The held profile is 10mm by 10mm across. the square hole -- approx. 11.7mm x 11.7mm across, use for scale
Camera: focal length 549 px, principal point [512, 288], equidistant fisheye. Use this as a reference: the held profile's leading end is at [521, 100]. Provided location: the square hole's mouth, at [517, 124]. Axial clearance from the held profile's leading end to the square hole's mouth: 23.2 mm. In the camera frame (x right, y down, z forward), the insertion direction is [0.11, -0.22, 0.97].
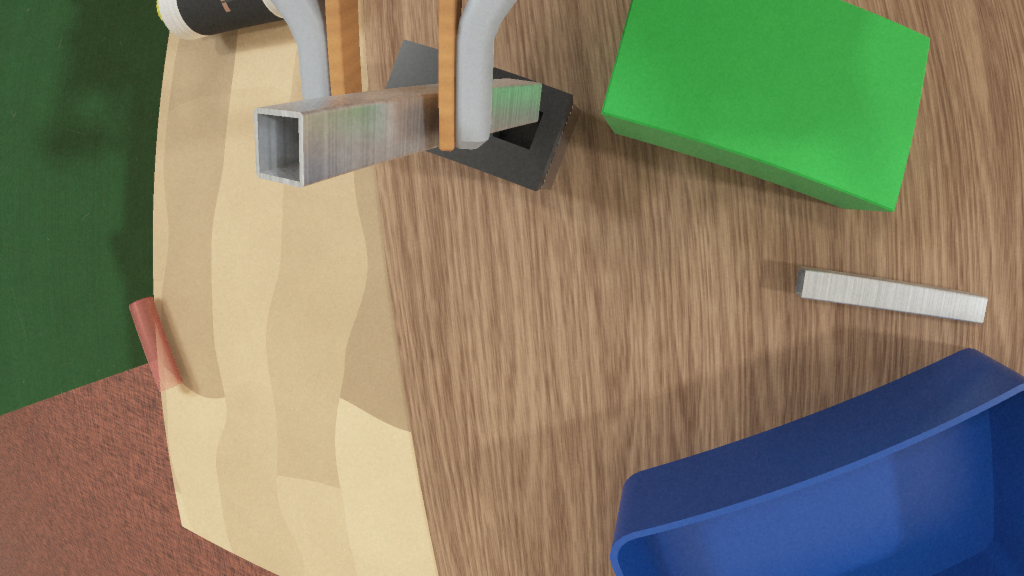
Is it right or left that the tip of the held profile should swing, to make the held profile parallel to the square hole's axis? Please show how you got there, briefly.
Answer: Tip at [521, 100]
50 mm back along its center line: [399, 120]
If it were straight, that would be at [490, 63]
The difference has a component of 96.6 px left
At about 5.92 px/mm, that's 96.6 / 5.92 = 16.3 mm
Its back end leans asin(16.3 / 50) = 19° that way, so its tip points right
Answer: left
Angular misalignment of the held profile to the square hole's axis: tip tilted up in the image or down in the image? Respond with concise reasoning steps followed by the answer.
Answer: Tip at [521, 100]
50 mm back along its center line: [399, 120]
If it were straight, that would be at [490, 63]
The difference has a component of 50.0 px down in the image
At about 5.92 px/mm, that's 50.0 / 5.92 = 8.4 mm
Its back end leans asin(8.4 / 50) = 10° that way, so its tip points up in the image
Answer: up
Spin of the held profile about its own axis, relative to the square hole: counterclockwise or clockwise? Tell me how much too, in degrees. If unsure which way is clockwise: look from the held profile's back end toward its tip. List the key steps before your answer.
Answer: Across its tip, its midline runs from [519, 119] to [523, 80]
Matched to the square hole, that would run from [516, 118] to [527, 81]
So it's rolled about 11° counterclockwise
Answer: 11 degrees counterclockwise
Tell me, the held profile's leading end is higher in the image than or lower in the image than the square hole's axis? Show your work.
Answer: Tip at [521, 100], square hole at [517, 124]
Gap along the axis ≈ 23.2 mm
Pushed straight in, it lands at [529, 109]
Its miss has a component of 14.7 px up in the image
Scale that way ≈ 3.39 px/mm
Offset = 14.7 / 3.39 = 4.3 mm
Answer: higher
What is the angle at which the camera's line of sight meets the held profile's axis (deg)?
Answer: 25
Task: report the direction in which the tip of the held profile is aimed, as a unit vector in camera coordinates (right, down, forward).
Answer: [0.43, -0.36, 0.83]
